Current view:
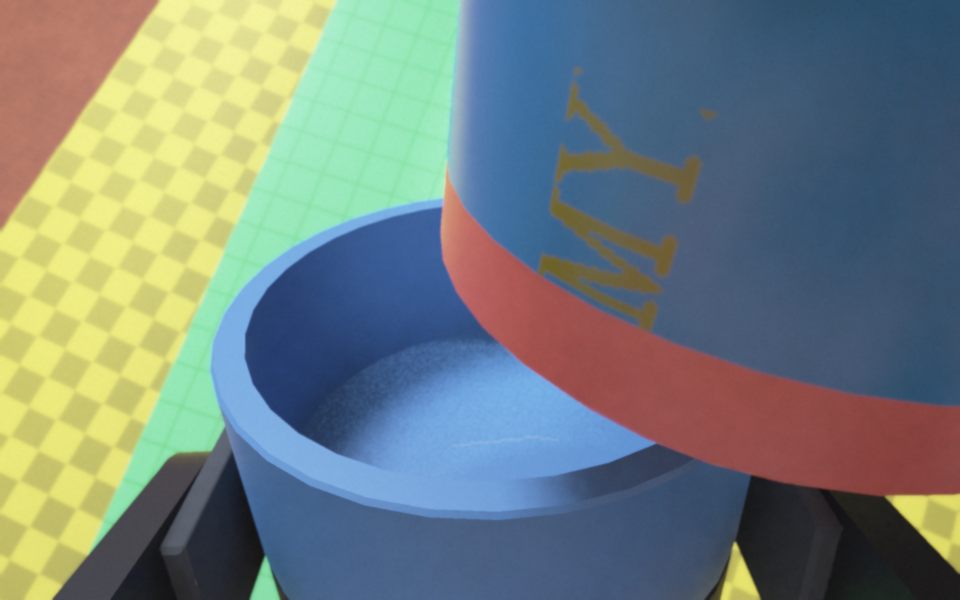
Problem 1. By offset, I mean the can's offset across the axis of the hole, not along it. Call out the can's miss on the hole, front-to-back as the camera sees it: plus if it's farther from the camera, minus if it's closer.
-12.8 mm

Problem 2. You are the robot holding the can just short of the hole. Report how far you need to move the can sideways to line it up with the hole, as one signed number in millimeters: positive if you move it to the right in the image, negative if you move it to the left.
-20.8 mm

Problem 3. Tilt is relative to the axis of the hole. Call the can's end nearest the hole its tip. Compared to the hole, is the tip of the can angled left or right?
Left.

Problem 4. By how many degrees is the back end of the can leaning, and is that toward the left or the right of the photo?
8°, toward the right.
